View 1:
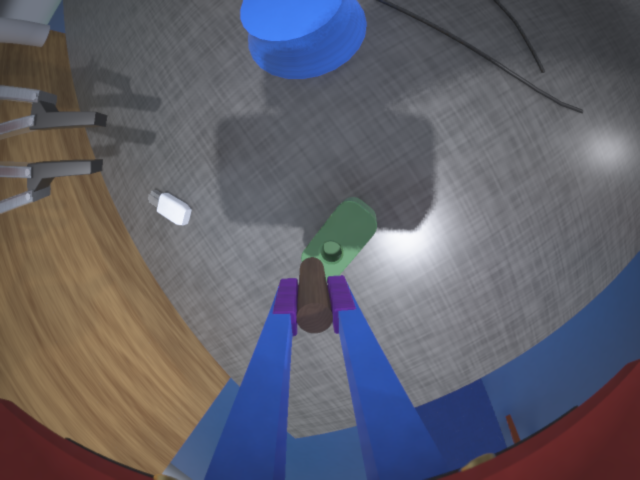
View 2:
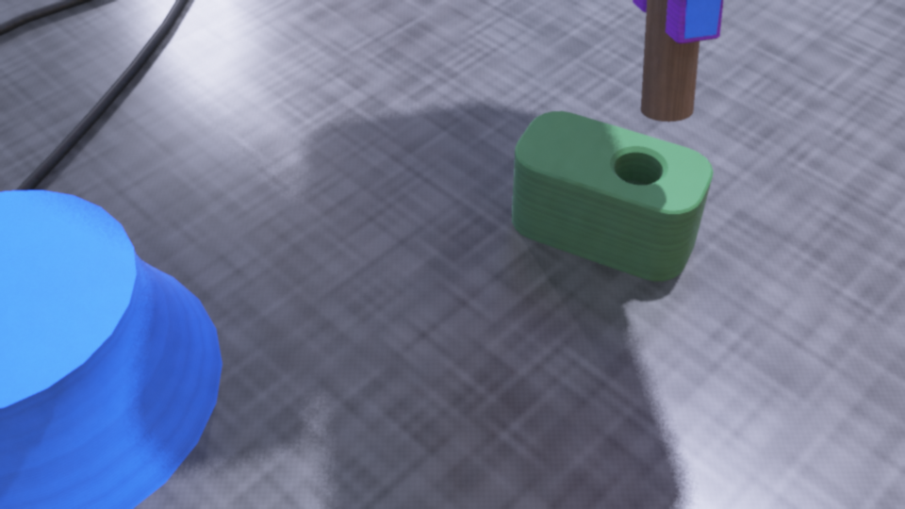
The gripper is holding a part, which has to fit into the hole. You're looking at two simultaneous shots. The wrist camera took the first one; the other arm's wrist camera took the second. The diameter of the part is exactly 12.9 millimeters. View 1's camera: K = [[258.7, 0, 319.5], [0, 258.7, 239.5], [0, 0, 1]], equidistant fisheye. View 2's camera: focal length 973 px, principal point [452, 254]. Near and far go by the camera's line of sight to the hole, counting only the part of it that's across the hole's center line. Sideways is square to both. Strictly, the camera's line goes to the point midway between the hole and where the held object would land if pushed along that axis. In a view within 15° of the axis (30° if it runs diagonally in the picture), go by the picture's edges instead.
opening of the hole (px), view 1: [330, 252]
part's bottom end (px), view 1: [311, 268]
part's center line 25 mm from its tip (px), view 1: [313, 288]
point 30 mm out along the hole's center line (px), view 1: [321, 270]
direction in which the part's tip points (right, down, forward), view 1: [-0.05, -0.25, 0.97]
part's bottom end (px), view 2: [666, 110]
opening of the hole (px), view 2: [639, 165]
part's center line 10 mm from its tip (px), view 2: [669, 72]
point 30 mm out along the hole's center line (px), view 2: [655, 76]
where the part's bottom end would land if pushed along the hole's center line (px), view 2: [653, 180]
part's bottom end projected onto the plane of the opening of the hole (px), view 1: [320, 254]
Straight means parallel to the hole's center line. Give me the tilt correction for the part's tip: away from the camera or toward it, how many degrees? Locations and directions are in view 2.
Away from the camera, 13°
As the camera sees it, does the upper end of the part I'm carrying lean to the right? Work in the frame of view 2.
No
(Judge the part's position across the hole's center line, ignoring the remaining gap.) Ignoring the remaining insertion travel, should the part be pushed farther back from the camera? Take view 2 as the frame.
Yes.
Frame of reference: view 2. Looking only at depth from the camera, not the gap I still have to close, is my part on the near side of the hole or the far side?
It's on the near side.
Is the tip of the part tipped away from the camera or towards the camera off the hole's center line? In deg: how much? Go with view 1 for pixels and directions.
7° away
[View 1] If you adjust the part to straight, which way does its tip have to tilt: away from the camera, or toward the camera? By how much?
Toward the camera, 7 degrees
